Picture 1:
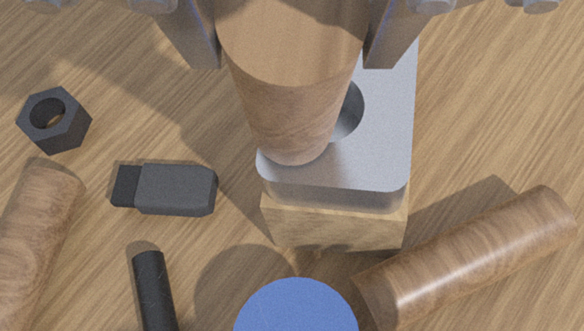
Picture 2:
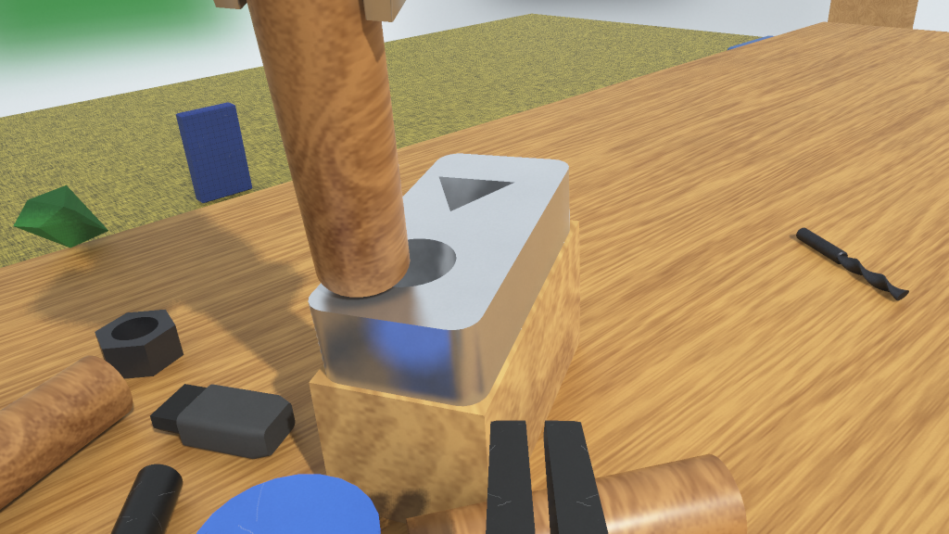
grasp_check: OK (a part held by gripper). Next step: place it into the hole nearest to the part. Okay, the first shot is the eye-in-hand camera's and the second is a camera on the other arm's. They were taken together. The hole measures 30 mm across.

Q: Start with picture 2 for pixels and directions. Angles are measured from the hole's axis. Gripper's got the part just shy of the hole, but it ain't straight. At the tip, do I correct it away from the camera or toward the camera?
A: Toward
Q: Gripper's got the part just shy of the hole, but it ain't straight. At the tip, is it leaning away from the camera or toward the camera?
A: Away
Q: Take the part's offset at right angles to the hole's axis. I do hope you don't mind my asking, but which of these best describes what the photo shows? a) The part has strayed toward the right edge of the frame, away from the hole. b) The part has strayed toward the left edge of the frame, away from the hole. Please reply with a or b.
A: b
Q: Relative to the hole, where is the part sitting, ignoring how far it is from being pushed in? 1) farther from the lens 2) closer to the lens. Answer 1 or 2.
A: 2
